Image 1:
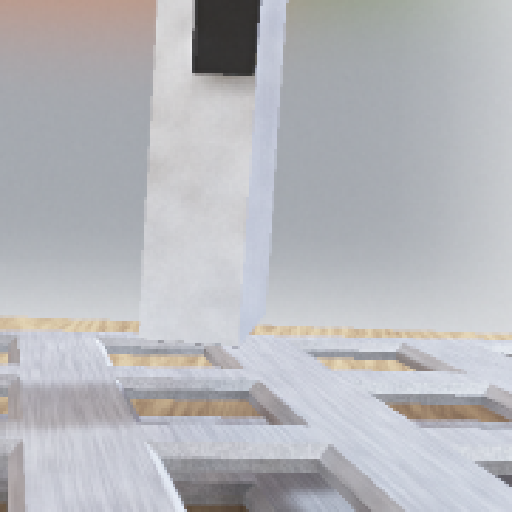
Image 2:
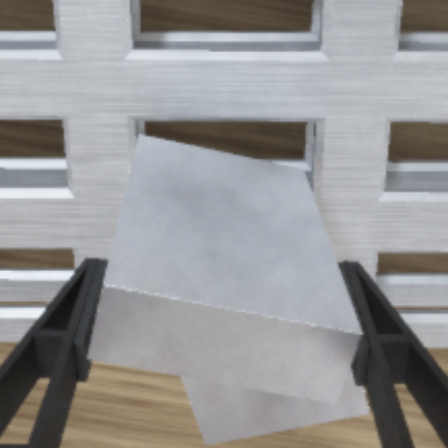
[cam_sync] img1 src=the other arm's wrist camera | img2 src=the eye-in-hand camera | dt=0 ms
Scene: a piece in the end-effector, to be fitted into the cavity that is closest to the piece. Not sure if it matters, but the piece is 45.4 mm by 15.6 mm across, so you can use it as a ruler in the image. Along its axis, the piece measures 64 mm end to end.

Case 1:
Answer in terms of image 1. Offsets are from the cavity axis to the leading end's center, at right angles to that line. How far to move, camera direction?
2.9 mm toward the camera.

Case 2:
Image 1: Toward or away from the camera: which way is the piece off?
Away from the camera

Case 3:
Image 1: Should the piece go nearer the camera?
Yes

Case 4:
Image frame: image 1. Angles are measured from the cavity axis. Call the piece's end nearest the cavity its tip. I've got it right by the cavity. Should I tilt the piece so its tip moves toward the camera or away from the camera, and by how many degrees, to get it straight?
Tip toward the camera, 2°

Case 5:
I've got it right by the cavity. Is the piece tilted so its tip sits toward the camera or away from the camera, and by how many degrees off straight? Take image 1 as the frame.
Tip away from the camera, 2°

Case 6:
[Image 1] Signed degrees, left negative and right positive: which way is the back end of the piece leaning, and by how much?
+2°
